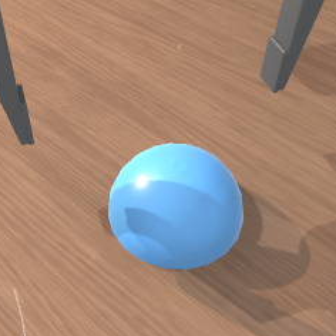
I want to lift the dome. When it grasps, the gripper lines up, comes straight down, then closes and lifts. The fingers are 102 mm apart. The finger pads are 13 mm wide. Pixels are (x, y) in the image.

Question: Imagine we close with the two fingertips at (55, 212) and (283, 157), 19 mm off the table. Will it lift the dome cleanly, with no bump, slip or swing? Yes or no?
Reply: No
